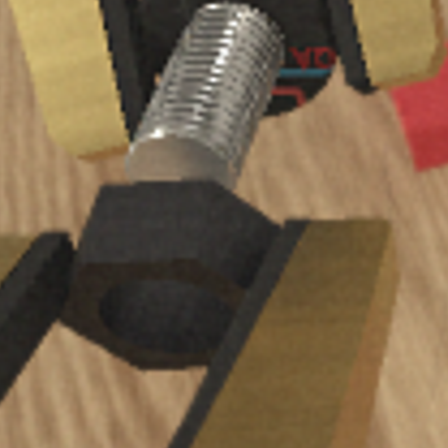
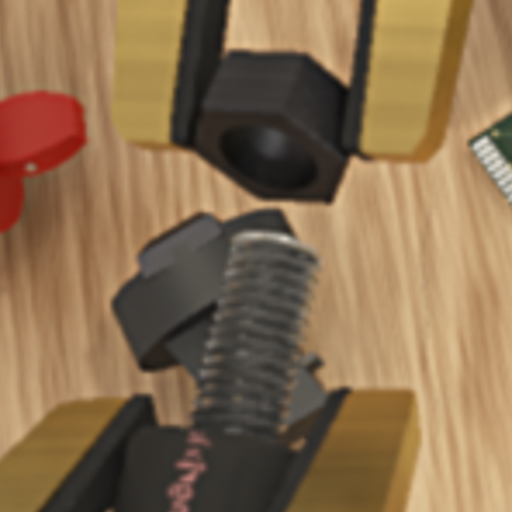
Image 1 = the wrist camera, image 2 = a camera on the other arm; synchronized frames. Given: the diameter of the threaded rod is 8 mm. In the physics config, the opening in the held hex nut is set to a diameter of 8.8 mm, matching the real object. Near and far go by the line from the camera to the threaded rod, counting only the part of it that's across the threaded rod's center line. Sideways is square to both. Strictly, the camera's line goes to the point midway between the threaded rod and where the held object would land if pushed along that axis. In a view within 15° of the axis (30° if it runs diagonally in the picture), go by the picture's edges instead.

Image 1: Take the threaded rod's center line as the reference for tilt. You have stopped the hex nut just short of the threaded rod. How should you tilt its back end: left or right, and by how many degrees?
Left, 8°

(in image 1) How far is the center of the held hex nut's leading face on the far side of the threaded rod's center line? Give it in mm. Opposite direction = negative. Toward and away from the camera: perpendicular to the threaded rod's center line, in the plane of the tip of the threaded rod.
-1.7

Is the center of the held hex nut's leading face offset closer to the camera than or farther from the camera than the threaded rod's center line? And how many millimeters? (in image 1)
closer, 1.7 mm

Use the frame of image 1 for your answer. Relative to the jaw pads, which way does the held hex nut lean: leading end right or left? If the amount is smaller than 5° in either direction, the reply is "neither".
neither

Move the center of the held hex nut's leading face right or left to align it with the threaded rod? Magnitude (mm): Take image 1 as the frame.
left, 1.9 mm

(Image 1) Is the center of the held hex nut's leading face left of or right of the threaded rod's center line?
right

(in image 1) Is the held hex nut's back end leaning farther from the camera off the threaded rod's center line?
yes
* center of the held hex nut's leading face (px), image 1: [185, 235]
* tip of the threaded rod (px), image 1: [179, 175]
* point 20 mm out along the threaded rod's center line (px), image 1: [102, 359]
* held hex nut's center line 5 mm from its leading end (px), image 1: [172, 294]
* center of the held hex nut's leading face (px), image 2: [268, 158]
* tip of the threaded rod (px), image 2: [278, 247]
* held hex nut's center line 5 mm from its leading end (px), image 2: [287, 115]
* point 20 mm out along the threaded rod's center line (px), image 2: [326, 40]
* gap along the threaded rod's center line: 8.0 mm
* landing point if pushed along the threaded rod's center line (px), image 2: [248, 243]
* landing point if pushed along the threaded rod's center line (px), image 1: [212, 167]
